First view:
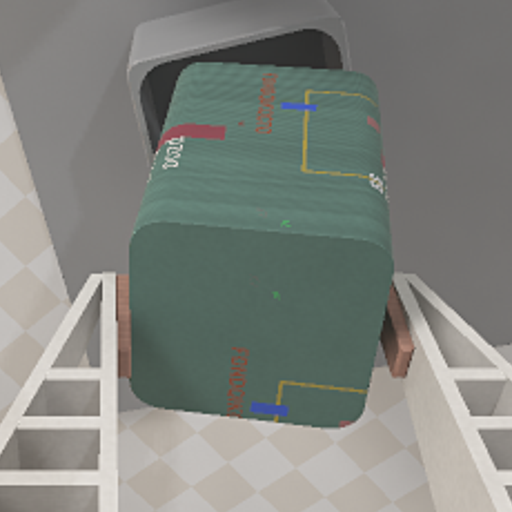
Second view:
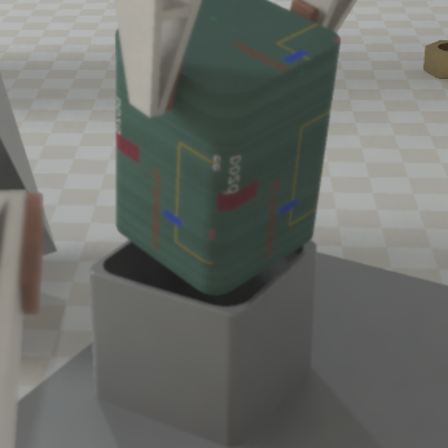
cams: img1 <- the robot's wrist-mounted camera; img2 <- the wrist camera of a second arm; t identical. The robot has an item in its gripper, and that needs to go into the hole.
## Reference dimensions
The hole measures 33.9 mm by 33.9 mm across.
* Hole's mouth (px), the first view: (251, 142)
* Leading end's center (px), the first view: (269, 155)
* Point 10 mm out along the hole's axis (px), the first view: (255, 162)
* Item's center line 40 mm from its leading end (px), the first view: (254, 303)
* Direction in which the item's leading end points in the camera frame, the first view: [0.18, -0.61, 0.77]
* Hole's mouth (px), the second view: (204, 255)
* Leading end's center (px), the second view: (214, 228)
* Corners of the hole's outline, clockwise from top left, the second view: (92, 268), (177, 208), (312, 242), (236, 312)
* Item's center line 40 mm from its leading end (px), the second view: (225, 63)
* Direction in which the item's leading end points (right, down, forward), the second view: [0.01, 0.79, 0.62]
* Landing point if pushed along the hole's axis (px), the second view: (214, 252)
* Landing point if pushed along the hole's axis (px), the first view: (266, 144)
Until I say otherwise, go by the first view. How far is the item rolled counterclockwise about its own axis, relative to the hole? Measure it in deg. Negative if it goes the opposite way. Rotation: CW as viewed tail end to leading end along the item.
-15
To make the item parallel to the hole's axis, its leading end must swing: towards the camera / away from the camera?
Away
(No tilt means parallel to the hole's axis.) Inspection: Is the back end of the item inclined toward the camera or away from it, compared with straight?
The back end is inclined 8° away from the camera.
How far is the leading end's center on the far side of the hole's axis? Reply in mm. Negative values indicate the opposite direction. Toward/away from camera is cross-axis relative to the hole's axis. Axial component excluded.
+1
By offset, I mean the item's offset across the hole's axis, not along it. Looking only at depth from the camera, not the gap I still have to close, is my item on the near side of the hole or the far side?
It's on the far side.
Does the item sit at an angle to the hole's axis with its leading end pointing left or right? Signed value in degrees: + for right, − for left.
+10
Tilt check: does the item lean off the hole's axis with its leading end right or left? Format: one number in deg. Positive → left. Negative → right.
-10
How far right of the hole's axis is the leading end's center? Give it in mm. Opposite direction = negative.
+2
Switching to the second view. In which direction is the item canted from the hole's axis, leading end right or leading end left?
Left
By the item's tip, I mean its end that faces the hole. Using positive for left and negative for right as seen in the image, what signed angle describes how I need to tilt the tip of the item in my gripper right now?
-3°
